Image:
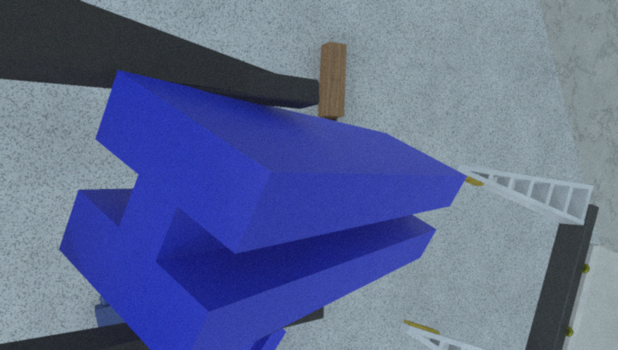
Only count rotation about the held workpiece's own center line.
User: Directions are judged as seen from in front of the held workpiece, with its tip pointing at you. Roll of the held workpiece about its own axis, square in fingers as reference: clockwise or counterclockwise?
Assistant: Counterclockwise
